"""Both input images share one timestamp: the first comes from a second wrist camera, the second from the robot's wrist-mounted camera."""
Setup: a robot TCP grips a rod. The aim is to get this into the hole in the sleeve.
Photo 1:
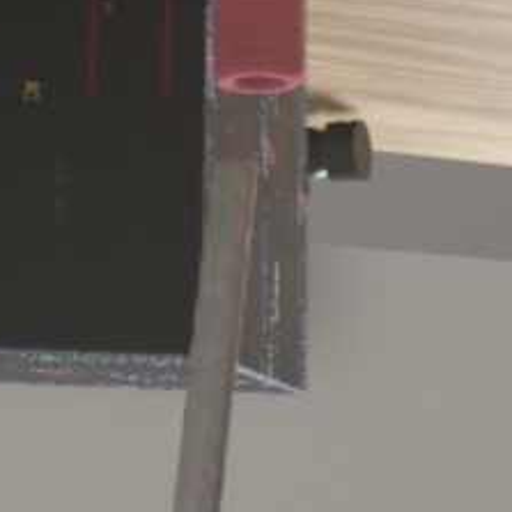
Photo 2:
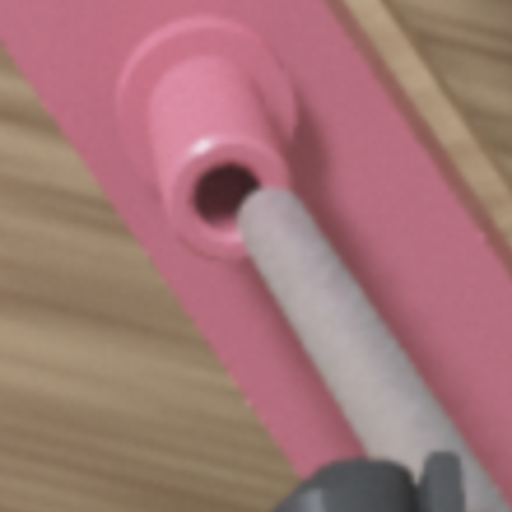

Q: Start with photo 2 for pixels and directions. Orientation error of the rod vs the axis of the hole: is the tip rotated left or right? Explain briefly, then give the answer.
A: Tip at [270, 220]
30 mm back along its center line: [388, 405]
If it were straight, that would be at [337, 442]
The difference has a component of 59.2 px right
At about 19.9 px/mm, that's 59.2 / 19.9 = 3.0 mm
Its back end leans asin(3.0 / 30) = 6° that way, so its tip points left
Answer: left
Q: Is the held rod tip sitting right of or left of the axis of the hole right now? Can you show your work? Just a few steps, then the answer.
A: Tip at [270, 220], hole at [230, 201]
Gap along the axis ≈ 7.2 mm
Pushed straight in, it lands at [258, 178]
Its miss has a component of 33.1 px right
Scale that way ≈ 15.84 px/mm
Offset = 33.1 / 15.84 = 2.1 mm
Answer: right
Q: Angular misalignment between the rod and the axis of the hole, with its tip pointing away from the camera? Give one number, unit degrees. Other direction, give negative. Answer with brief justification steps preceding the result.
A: Tip at [270, 220]
30 mm back along its center line: [388, 405]
If it were straight, that would be at [337, 442]
The difference has a component of 19.7 px toward the camera
At about 19.36 px/mm, that's 19.7 / 19.36 = 1.0 mm
Its back end leans asin(1.0 / 30) = 2° that way, so its tip points away from the camera
Answer: +2
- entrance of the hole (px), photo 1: [258, 83]
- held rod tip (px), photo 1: [235, 162]
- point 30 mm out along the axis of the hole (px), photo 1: [255, 415]
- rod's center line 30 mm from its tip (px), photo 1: [199, 493]
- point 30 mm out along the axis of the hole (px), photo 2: [285, 408]
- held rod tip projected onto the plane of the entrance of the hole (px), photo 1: [236, 86]
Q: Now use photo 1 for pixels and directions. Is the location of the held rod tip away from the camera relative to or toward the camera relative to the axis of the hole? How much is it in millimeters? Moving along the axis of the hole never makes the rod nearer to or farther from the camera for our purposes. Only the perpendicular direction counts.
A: away, 1.1 mm
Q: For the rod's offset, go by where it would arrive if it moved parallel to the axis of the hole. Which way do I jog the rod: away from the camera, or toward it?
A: toward
